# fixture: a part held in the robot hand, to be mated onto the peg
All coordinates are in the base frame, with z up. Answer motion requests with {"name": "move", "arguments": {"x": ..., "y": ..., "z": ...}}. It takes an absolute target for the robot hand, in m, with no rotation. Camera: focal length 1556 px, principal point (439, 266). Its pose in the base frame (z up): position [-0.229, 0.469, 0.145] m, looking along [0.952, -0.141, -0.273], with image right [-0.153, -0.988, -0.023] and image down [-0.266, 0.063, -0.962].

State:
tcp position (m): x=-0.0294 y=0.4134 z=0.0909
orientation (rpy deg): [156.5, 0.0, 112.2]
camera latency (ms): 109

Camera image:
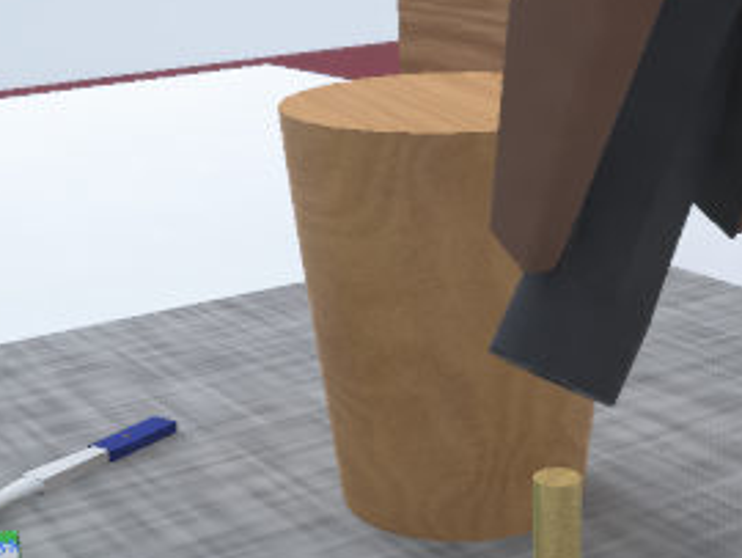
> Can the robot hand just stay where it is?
{"name": "move", "arguments": {"x": -0.0294, "y": 0.4134, "z": 0.0909}}

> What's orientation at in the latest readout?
[156.5, 0.0, 112.2]

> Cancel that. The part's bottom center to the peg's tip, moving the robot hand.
{"name": "move", "arguments": {"x": -0.0282, "y": 0.4122, "z": 0.0761}}
